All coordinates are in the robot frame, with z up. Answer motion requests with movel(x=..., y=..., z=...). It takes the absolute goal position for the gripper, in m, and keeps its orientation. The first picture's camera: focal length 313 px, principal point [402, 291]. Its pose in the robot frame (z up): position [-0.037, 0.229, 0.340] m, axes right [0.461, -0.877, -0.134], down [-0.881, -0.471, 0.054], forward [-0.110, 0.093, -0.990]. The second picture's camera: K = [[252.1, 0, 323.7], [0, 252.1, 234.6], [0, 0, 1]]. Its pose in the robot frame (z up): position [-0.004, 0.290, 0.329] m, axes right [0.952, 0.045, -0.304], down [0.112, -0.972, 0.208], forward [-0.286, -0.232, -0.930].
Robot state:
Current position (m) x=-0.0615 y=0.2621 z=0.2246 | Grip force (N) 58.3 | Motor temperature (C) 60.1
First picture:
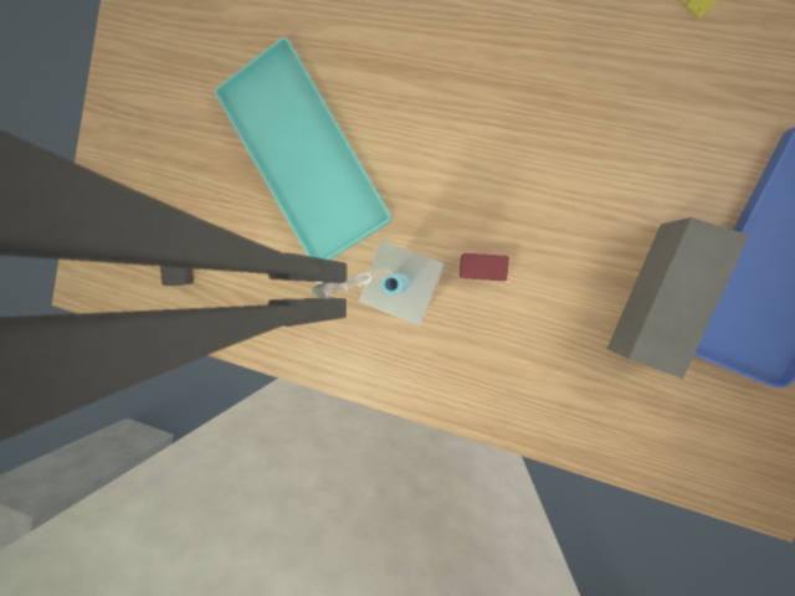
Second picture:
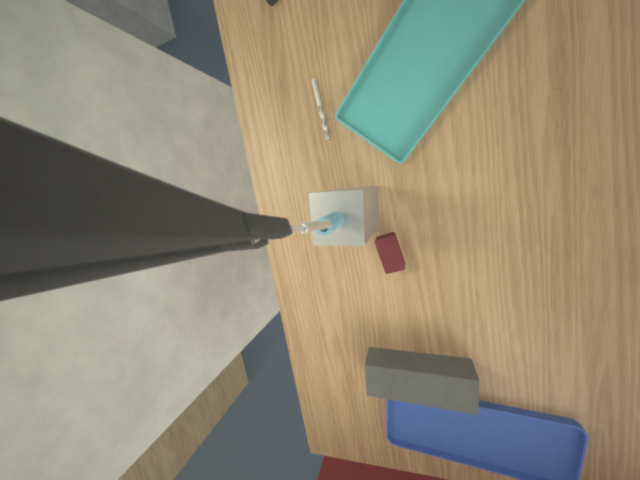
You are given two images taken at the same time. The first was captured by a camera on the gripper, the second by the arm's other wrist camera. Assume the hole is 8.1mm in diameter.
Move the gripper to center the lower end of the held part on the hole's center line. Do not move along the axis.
movel(x=-0.0674, y=0.2578, z=0.2246)
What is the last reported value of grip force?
58.3 N
